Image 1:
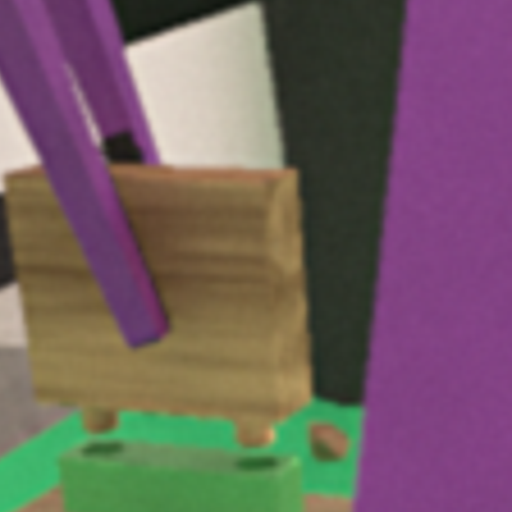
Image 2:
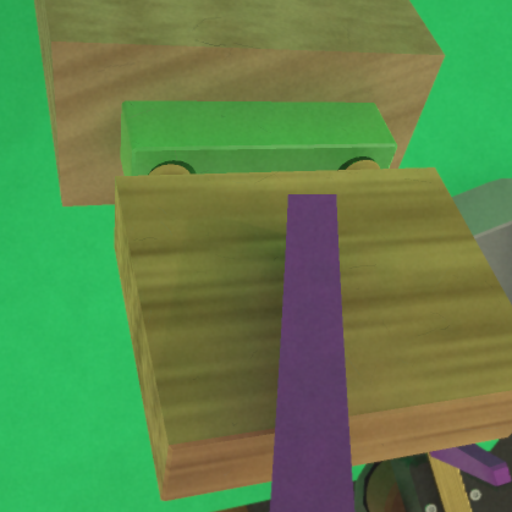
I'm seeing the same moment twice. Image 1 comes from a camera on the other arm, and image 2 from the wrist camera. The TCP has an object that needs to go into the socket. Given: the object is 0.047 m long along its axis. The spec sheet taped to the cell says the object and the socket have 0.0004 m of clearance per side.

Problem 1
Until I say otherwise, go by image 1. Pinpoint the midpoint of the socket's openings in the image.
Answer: [177, 456]
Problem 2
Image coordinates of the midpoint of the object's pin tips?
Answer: [177, 436]
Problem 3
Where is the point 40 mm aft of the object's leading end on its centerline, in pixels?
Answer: [152, 213]
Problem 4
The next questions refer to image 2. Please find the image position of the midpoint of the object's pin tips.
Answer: [268, 176]
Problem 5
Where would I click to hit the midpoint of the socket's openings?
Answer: [268, 176]
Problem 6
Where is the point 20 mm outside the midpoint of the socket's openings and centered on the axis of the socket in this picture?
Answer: [302, 269]
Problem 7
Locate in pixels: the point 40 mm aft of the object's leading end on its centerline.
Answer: [348, 393]
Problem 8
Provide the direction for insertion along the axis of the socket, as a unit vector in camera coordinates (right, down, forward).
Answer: [-0.29, -0.80, 0.53]
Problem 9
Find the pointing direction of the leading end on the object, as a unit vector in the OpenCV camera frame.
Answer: [-0.29, -0.79, 0.54]
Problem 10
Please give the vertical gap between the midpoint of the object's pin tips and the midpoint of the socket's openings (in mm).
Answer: 2.8 mm
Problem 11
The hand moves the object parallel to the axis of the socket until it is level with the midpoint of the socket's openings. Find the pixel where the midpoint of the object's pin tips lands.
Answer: [263, 164]
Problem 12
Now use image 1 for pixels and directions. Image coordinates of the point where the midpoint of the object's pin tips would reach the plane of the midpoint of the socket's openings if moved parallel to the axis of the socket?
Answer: [178, 450]
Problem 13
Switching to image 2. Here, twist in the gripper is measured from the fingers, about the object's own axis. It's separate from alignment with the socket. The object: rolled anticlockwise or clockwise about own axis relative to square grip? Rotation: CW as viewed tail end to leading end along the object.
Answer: Clockwise
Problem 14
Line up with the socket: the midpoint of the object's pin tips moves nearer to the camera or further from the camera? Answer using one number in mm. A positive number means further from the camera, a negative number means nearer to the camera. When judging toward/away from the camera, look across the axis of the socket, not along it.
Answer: +3.0
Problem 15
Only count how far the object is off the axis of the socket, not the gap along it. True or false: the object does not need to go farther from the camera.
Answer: False
